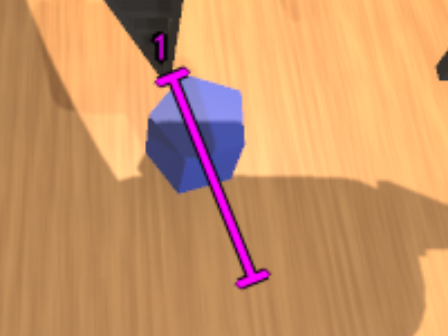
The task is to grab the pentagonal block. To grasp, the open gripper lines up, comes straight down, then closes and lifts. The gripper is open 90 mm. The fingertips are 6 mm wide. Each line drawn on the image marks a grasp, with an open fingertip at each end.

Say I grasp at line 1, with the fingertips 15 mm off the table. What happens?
It's held firmly, and lifts cleanly.
